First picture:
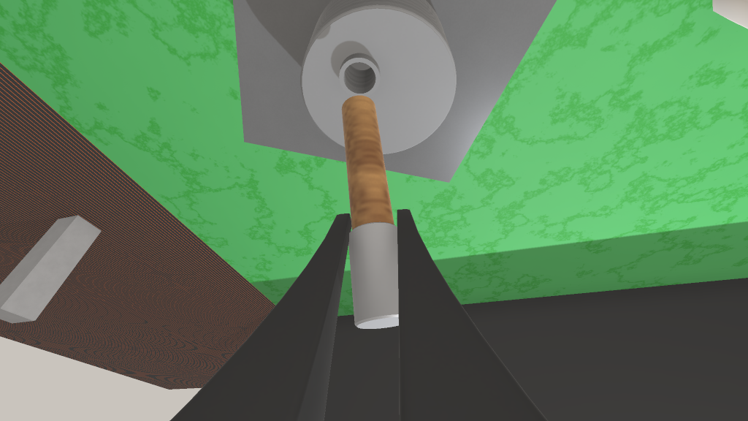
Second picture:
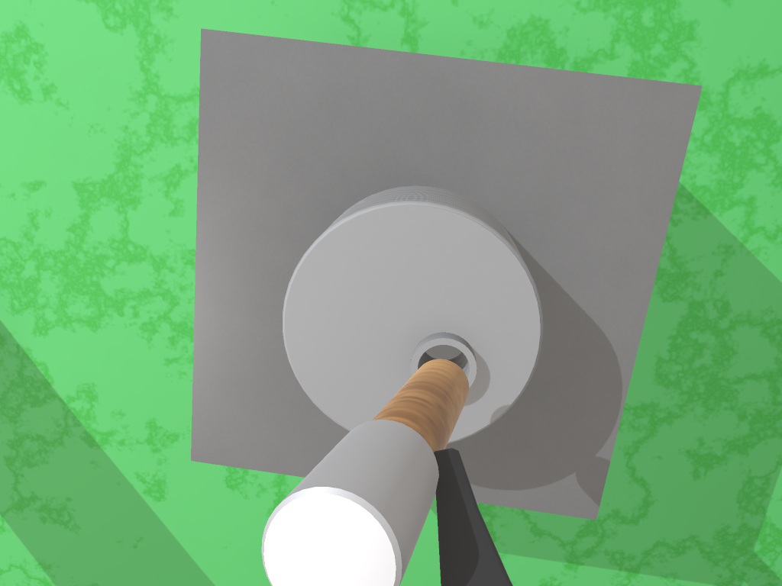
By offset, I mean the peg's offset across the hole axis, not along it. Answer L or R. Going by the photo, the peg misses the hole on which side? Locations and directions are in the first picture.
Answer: R

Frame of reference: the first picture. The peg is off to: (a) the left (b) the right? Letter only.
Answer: b

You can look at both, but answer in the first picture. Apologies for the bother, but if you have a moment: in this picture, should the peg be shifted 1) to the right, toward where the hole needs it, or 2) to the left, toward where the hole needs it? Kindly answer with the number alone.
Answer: 2

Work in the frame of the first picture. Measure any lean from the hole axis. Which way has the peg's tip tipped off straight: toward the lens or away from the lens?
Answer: Toward the lens, by 11°.

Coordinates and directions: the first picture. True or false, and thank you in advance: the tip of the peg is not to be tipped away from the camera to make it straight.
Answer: False

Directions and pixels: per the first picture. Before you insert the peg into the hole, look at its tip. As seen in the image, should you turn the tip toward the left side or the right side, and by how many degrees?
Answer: The right side, 9 degrees

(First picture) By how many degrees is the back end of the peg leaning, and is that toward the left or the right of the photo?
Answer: 9°, toward the right.

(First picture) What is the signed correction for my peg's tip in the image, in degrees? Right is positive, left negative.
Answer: 9°

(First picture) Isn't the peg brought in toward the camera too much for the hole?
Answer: No
